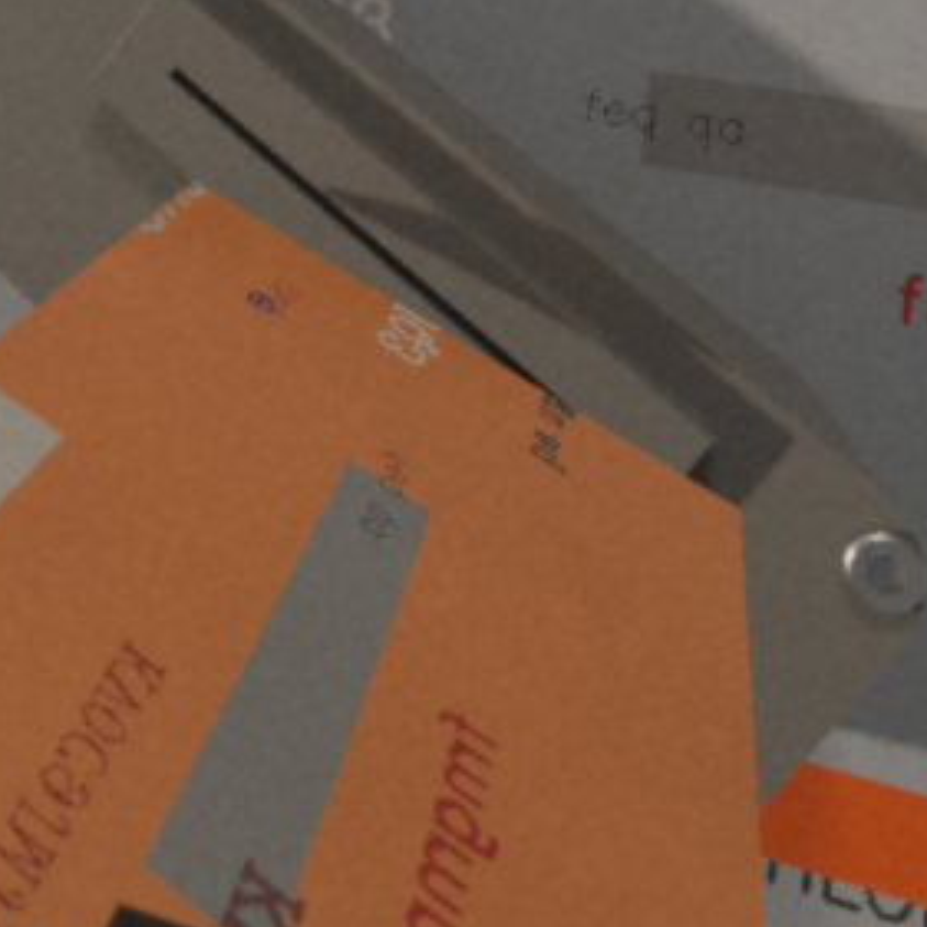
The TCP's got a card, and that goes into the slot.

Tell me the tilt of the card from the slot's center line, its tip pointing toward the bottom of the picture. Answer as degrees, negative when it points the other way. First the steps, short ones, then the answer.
Tip at (444, 335)
50 mm back along its center line: (285, 684)
If it were straight, that would be at (392, 569)
The difference has a component of 138.4 px toward the bottom of the picture
At about 19.14 px/mm, that's 138.4 / 19.14 = 7.2 mm
Its rear end leans asin(7.2 / 50) = 8° that way, so its tip points toward the top of the picture
Answer: -8
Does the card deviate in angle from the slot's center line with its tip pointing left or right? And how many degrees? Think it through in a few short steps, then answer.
Tip at (444, 335)
50 mm back along its center line: (285, 684)
If it were straight, that would be at (392, 569)
The difference has a component of 112.7 px left
At about 18.15 px/mm, that's 112.7 / 18.15 = 6.2 mm
Its rear end leans asin(6.2 / 50) = 7° that way, so its tip points right
Answer: 7° right
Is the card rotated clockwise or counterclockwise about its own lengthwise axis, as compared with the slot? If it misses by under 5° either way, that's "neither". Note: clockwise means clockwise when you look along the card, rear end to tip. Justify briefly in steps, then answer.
Across its tip, its midline runs from (205, 191) to (721, 502)
Matched to the slot, that would run from (230, 148) to (686, 548)
So it's rolled about 12° counterclockwise
Answer: Counterclockwise
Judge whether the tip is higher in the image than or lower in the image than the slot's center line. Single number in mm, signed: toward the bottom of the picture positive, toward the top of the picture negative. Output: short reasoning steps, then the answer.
Tip at (444, 335), slot at (375, 248)
Gap along the axis ≈ 9.0 mm
Pushed straight in, it lands at (449, 311)
Its miss has a component of 59.0 px toward the bottom of the picture
Scale that way ≈ 10.39 px/mm
Offset = 59.0 / 10.39 = 5.7 mm
Answer: 5.7
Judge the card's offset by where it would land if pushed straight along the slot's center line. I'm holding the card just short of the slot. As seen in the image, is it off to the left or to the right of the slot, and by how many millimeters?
To the right, 7.0 mm
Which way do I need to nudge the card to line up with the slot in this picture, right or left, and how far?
Left, 7.0 mm
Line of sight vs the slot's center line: 13°
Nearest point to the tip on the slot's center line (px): (365, 266)
